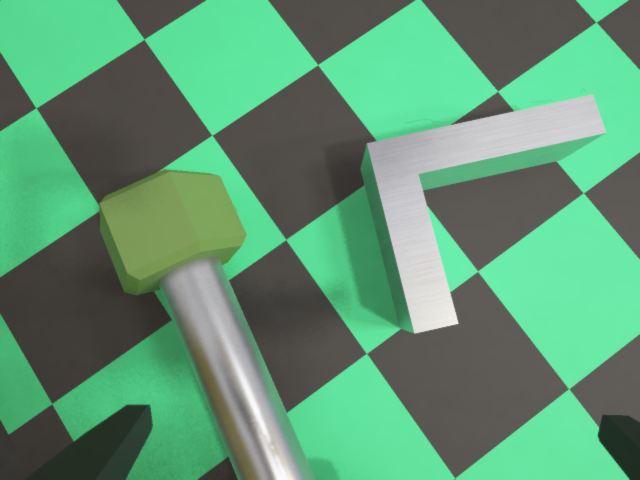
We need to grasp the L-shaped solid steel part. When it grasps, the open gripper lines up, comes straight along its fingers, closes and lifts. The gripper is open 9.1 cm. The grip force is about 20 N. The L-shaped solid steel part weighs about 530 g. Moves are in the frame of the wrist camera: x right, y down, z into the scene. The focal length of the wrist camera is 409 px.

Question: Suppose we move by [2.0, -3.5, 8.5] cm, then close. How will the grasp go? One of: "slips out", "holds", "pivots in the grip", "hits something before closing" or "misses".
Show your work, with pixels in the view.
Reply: Open fingertips: [283, 241] and [505, 244]
Their height above the table: 1.1 cm
Way in: clear.
The fingers overlap it by 2.3 cm from their tips.
Width at the pads: 1.8 cm
Once gripped, the pads press on it head-on.
Weight: about 530 g
Center of mass: [448, 191]
The pads can hold that.
Answer: holds
